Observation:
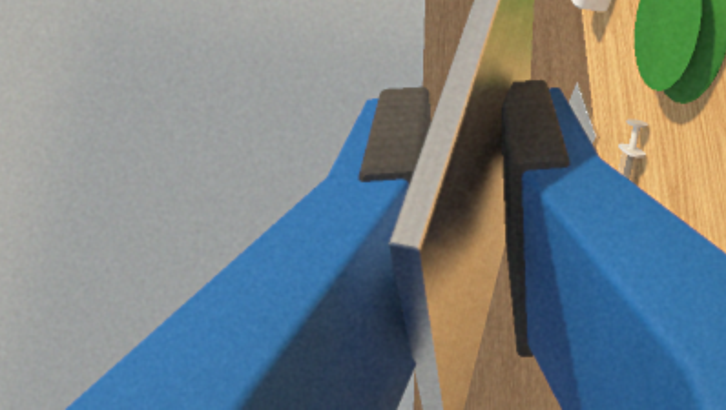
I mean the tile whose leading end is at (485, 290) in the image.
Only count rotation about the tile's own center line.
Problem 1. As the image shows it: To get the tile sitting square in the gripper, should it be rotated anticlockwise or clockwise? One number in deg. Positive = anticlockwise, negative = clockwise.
17
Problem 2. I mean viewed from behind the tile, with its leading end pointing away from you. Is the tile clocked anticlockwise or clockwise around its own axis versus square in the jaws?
Clockwise
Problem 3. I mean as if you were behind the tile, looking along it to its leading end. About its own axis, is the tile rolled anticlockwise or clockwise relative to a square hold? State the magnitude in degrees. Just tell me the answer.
Clockwise, 17°
